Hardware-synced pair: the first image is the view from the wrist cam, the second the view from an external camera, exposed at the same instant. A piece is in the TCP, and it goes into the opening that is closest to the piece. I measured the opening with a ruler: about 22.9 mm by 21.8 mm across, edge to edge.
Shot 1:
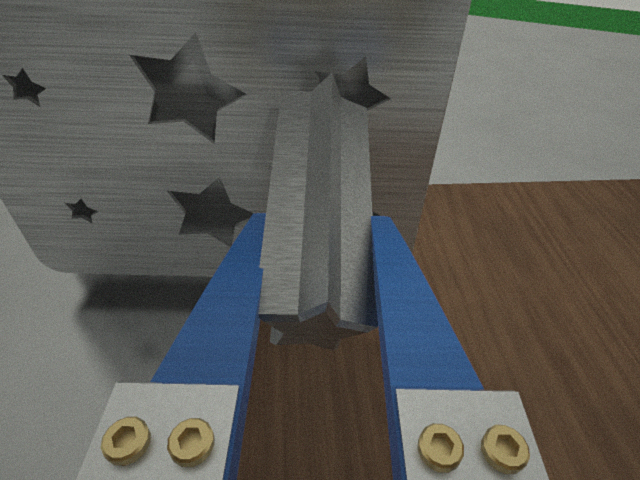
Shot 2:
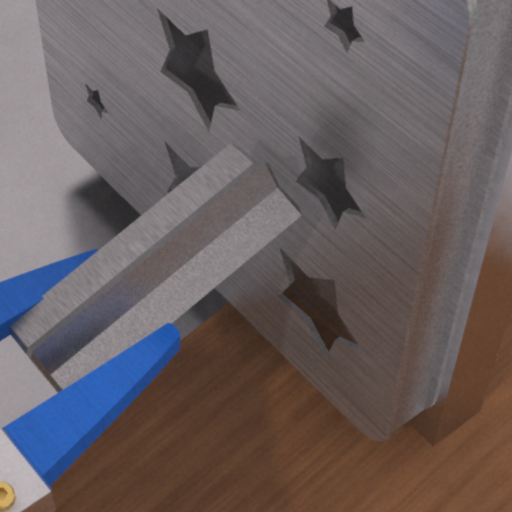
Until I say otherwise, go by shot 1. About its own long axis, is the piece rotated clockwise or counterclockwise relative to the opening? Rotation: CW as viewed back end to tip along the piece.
Counterclockwise

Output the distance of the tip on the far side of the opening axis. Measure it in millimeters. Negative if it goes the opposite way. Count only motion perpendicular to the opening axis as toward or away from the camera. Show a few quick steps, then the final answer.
Shot 1: tip at (321, 108), opening at (349, 97)
Shot 2: tip at (269, 183), opening at (327, 185)
Let g be the gap along the axis, d the offset away from shot 1's camera, and s the offset to the right in shot 1
s ≈ -7.4 mm
In shot 1 it looks 2.0 mm out along the axis: 0.4 g + 0.91 d + 0.07 s = 2.0
In shot 2 it looks 9.9 mm out along the axis: 0.88 g + 0.39 d - 0.28 s = 9.9
Solving: g = 9.5 mm, d = -1.4 mm
Final answer: -1.4

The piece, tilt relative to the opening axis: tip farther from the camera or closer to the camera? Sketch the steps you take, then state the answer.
If it were straight, the piece would be seen about 25° from end-on
It's seen about 39° from end-on
Its back end leans 39 - 25 = 14° farther from the camera, so its tip points closer to the camera
Final answer: Closer
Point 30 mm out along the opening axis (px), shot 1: (353, 152)
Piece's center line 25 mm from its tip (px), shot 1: (319, 179)
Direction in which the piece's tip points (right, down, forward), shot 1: [0.02, -0.83, 0.55]
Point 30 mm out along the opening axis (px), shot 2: (216, 255)
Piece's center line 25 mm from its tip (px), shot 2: (179, 257)
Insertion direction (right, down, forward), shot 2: [0.80, -0.50, 0.34]
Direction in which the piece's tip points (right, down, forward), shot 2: [0.77, -0.63, 0.14]
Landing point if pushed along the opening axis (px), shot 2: (303, 161)
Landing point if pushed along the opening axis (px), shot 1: (322, 93)

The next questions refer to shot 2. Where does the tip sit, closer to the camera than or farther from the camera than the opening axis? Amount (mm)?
3.3 mm farther

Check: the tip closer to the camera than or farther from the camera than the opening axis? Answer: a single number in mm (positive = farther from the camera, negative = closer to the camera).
3.3
